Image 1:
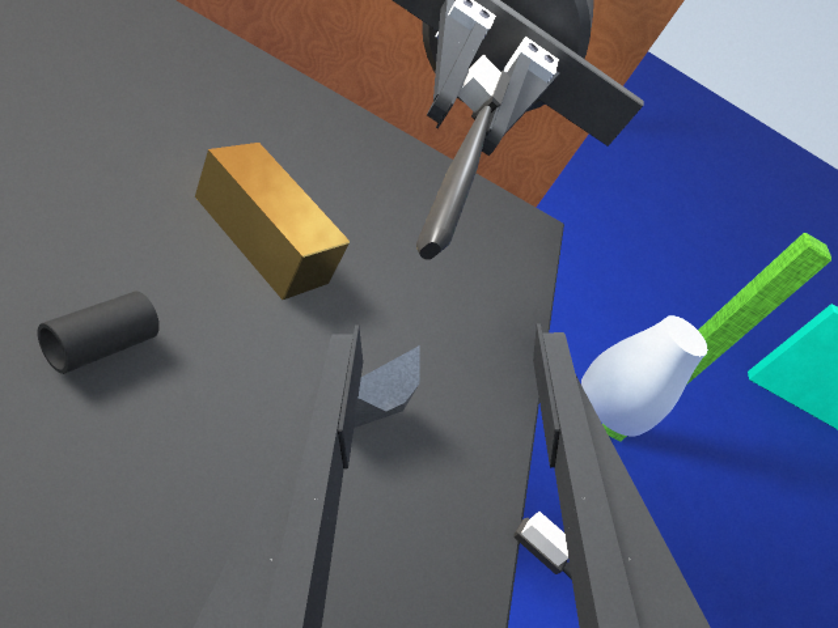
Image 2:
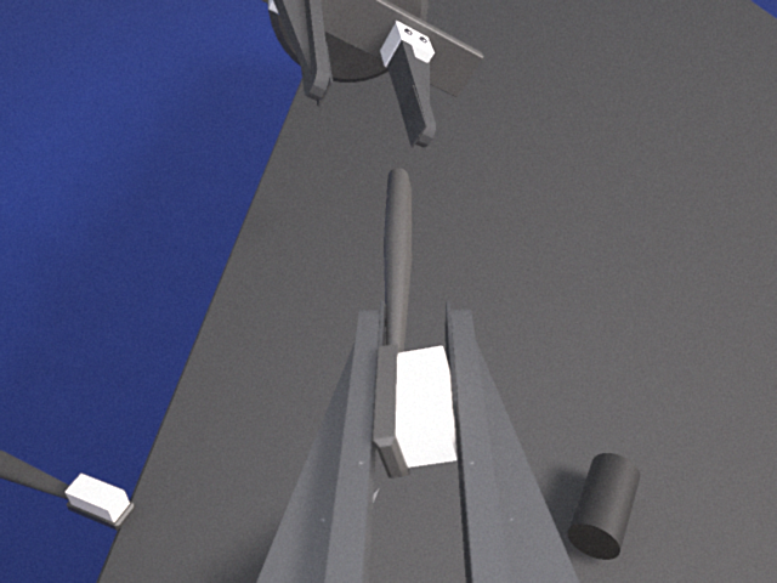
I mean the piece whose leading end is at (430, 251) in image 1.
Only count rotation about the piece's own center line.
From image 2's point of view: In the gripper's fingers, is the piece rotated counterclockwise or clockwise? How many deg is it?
Counterclockwise, 12°
